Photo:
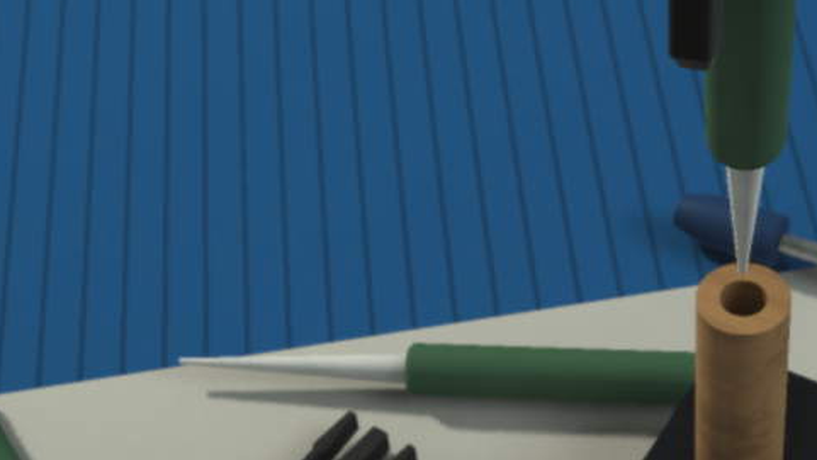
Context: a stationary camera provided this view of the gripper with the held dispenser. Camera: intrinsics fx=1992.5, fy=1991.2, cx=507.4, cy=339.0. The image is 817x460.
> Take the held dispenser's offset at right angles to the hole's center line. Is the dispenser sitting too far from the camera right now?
No

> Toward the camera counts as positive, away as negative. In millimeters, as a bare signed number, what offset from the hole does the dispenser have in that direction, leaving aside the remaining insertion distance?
2

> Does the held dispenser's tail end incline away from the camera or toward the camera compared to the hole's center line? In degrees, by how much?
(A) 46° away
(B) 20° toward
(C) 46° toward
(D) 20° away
B

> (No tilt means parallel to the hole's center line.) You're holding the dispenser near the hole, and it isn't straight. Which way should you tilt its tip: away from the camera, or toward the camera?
toward
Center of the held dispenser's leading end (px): (742, 271)
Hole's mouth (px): (743, 298)
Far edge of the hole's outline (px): (743, 280)
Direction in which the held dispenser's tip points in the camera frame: [0.10, 0.34, 0.93]
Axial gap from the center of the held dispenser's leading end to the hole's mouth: 8 mm
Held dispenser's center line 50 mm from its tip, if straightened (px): (749, 7)
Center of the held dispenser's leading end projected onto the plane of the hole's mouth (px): (741, 307)
